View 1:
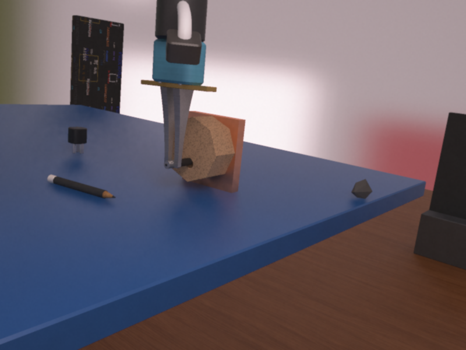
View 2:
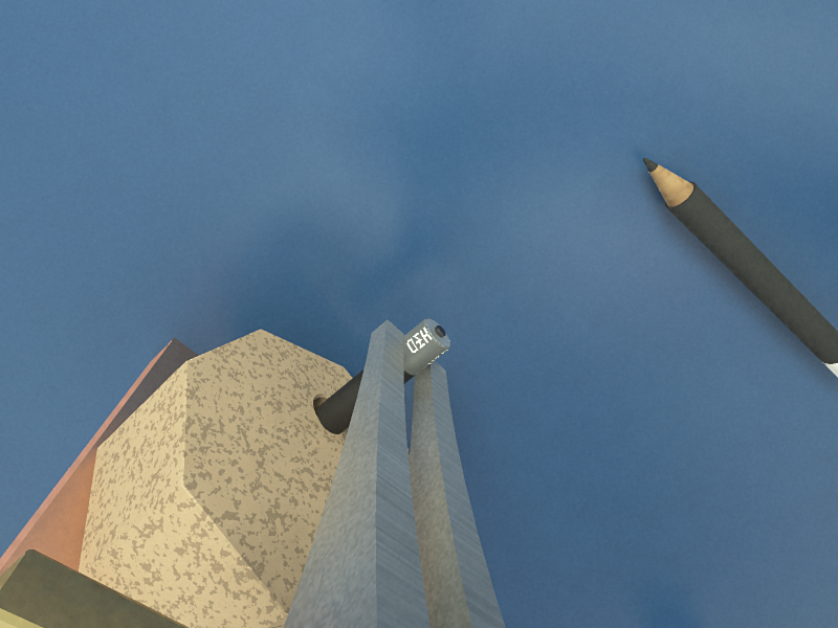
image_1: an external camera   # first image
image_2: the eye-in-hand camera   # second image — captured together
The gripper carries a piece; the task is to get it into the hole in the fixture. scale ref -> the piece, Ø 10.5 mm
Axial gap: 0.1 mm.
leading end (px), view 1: (189, 161)
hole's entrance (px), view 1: (189, 163)
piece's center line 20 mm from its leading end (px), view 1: (179, 163)
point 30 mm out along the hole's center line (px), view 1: (174, 166)
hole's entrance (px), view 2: (330, 412)
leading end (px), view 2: (329, 419)
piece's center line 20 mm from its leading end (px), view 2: (376, 382)
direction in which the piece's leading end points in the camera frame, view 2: [-0.72, 0.60, 0.35]
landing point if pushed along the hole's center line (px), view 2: (329, 419)
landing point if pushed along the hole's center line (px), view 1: (189, 161)
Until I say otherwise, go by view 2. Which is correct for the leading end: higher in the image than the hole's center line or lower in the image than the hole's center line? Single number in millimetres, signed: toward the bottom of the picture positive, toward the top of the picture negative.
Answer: 1.6
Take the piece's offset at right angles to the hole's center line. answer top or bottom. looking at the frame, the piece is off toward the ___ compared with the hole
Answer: bottom
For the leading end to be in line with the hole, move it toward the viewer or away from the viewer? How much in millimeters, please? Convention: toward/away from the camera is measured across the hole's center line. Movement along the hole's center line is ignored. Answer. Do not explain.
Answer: 2.8 mm away
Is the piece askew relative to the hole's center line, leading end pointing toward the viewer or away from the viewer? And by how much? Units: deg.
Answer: 0°
